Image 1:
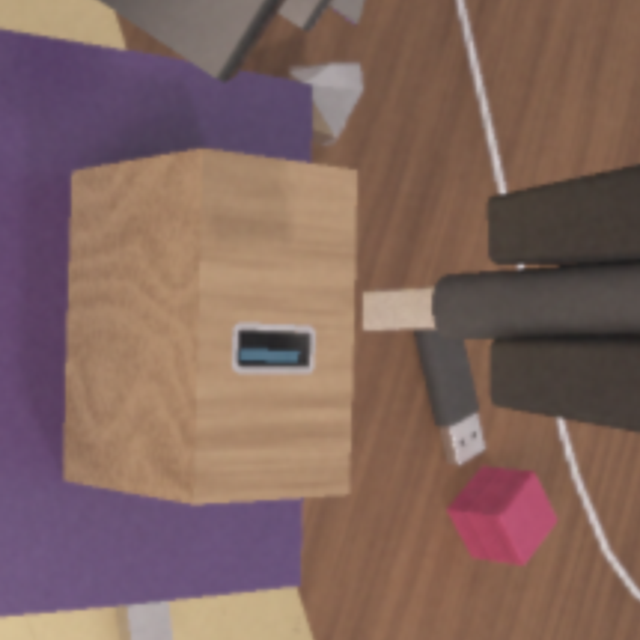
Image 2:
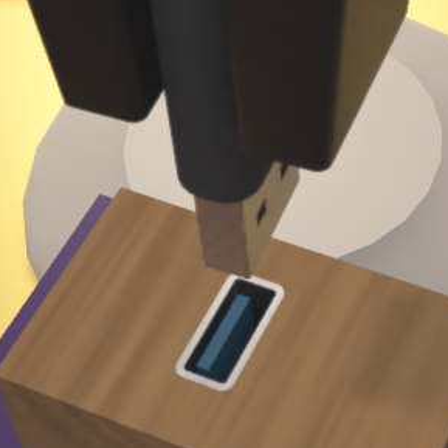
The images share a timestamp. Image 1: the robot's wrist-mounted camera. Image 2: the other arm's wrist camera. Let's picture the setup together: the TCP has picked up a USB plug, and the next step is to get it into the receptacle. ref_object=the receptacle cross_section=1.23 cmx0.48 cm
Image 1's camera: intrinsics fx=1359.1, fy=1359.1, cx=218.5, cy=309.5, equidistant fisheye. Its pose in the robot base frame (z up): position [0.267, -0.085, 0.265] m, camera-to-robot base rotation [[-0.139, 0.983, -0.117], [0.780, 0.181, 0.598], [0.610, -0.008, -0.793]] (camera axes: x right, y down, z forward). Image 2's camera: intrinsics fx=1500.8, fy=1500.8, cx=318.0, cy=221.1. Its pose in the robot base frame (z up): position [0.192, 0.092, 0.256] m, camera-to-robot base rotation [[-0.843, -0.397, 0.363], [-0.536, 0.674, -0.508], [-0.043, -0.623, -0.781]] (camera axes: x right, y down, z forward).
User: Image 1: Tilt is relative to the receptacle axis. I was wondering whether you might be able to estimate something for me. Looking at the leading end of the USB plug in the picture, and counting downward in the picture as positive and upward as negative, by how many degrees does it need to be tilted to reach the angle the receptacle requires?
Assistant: -1.7°
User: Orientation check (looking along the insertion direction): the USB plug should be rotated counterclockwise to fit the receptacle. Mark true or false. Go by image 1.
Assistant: False
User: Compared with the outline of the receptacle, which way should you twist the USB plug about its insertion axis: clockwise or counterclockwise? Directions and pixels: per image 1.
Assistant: Twist it clockwise.
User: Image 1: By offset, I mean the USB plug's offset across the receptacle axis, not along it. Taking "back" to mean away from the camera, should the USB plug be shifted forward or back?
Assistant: forward
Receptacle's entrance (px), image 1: [274, 348]
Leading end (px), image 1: [397, 310]
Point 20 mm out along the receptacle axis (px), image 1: [383, 351]
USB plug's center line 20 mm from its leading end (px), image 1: [530, 303]
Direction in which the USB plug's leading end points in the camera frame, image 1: [-0.62, 0.04, 0.78]
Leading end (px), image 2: [252, 222]
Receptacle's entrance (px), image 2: [230, 329]
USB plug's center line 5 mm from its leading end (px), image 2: [249, 187]
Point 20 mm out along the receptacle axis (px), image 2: [211, 205]
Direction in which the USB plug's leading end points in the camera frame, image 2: [0.02, 0.60, 0.80]
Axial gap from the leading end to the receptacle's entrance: 21.1 mm
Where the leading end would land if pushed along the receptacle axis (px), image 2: [269, 354]
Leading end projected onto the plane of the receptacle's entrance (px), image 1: [282, 311]
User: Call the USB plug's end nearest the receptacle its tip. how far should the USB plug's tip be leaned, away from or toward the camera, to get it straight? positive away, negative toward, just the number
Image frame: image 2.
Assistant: -1.8°
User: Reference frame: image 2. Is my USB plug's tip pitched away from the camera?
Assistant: Yes.
